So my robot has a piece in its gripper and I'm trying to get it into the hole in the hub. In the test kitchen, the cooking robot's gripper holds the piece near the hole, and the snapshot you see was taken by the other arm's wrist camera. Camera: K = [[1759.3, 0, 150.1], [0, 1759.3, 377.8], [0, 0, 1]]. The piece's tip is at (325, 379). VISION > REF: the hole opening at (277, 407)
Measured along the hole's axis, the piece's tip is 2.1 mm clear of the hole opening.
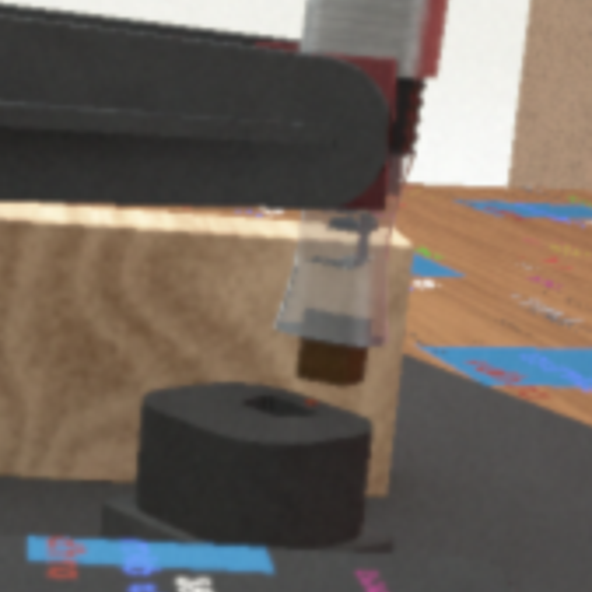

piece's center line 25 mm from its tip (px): (346, 228)
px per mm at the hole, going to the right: 6.4
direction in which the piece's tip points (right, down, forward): [-0.11, 0.97, 0.21]
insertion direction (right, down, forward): [-0.08, 0.97, 0.23]
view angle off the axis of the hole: 76 degrees
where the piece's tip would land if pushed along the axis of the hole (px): (323, 392)
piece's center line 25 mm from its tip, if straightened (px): (340, 228)

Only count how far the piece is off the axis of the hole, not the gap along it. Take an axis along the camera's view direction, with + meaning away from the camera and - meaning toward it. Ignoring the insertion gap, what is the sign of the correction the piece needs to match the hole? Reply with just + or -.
-

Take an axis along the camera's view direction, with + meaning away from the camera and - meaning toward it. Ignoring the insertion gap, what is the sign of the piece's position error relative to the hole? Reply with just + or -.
+

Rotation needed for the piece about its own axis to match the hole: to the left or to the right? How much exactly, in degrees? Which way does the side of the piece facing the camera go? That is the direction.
30 degrees left

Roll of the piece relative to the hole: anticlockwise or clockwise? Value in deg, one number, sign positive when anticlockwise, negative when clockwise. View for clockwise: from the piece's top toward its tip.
+30

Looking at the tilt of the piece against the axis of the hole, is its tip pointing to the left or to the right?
left

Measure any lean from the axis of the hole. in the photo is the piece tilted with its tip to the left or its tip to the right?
left
